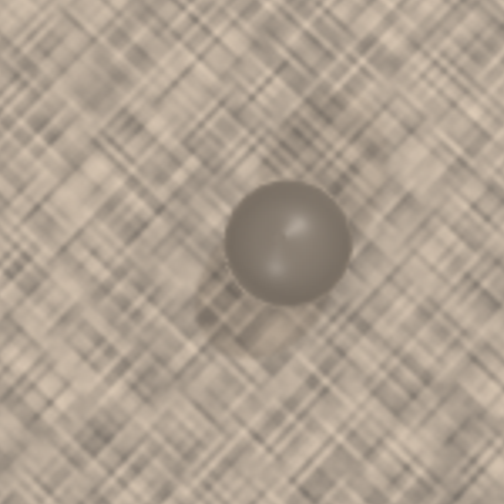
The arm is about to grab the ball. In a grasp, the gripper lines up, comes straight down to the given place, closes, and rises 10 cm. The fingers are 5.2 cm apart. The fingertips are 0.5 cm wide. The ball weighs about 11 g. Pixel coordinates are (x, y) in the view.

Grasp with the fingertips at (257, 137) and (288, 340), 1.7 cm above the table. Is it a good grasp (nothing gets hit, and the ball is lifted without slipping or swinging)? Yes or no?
Yes
